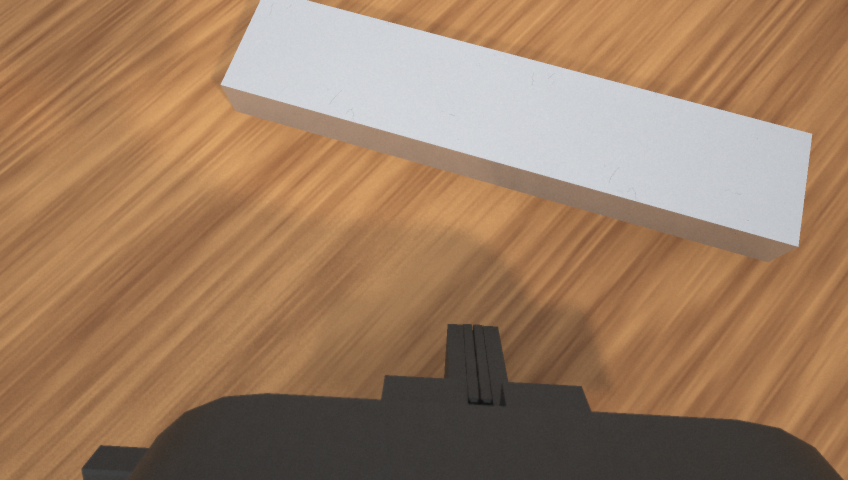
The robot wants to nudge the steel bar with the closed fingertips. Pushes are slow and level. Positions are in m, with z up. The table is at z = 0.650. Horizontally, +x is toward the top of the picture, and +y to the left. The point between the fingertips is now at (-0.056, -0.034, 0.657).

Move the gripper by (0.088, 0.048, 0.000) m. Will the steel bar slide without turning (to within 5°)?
No.
